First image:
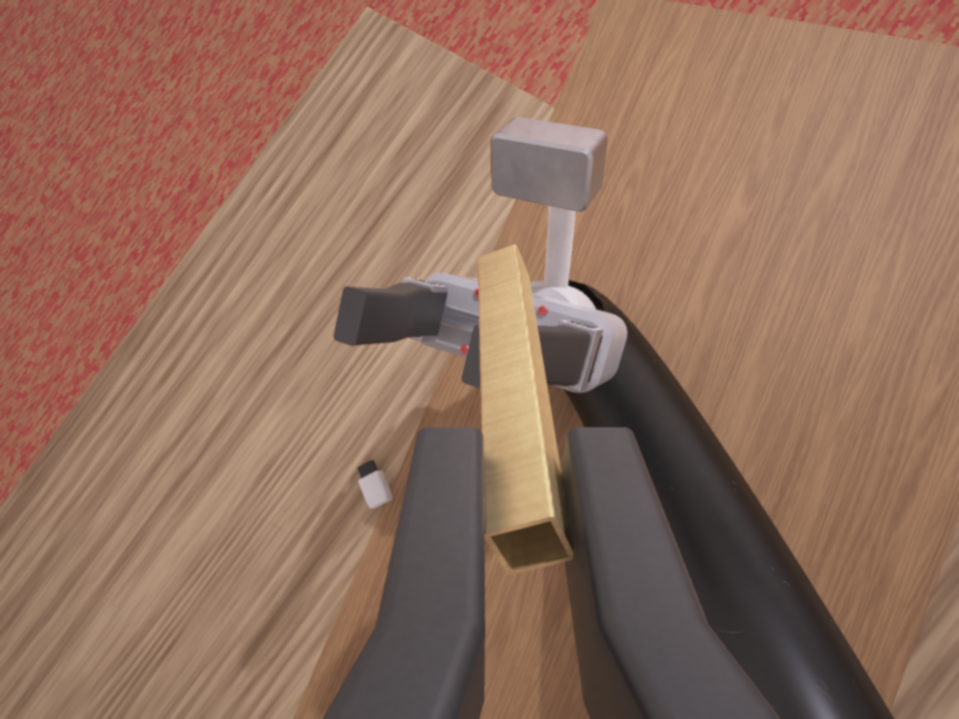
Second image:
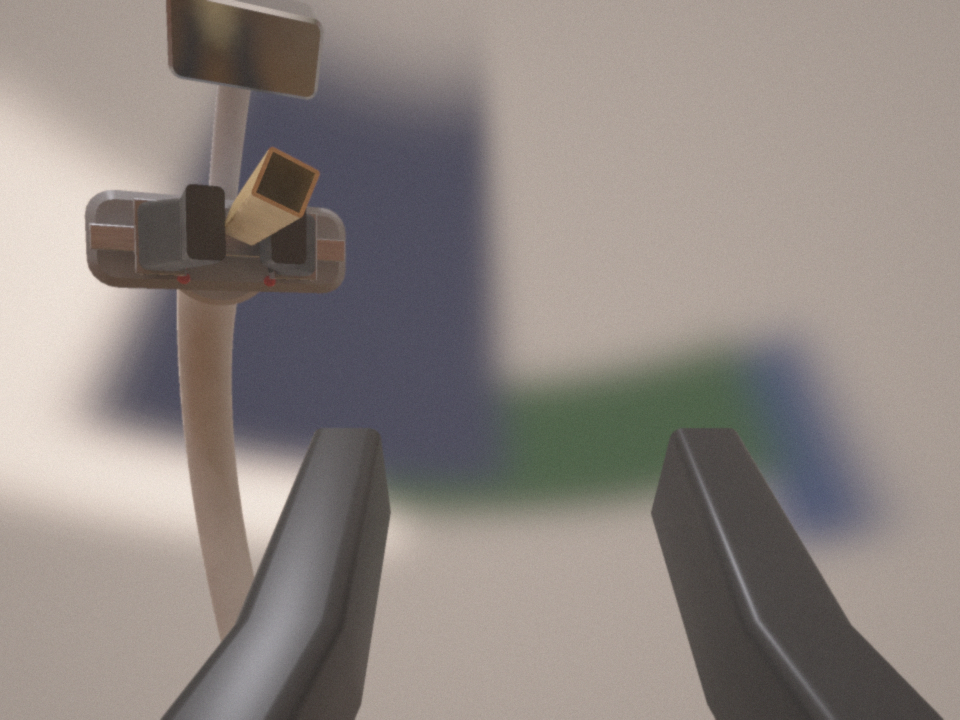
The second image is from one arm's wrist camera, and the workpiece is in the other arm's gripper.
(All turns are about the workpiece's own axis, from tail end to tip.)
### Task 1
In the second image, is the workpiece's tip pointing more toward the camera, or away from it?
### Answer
Toward
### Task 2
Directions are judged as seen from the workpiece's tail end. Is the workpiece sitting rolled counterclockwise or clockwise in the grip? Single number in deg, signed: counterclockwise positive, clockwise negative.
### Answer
22
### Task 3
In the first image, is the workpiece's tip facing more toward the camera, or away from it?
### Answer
Away
